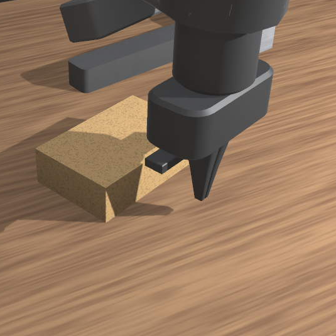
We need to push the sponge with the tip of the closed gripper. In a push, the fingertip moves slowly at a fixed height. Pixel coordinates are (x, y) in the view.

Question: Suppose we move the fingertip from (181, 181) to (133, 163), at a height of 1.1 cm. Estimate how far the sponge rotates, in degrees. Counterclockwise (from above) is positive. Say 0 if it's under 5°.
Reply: 0
